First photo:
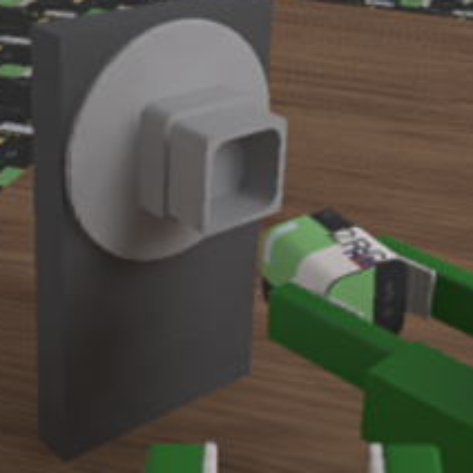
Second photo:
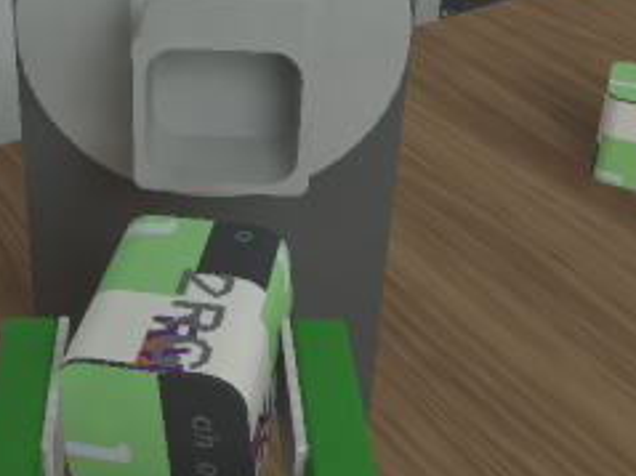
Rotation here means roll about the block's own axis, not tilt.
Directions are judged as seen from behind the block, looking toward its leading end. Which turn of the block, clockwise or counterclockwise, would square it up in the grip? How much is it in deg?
Clockwise, 6 degrees

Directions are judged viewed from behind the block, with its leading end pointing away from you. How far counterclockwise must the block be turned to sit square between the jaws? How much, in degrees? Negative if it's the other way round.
-6

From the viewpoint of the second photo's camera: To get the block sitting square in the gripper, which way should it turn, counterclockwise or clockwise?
Clockwise
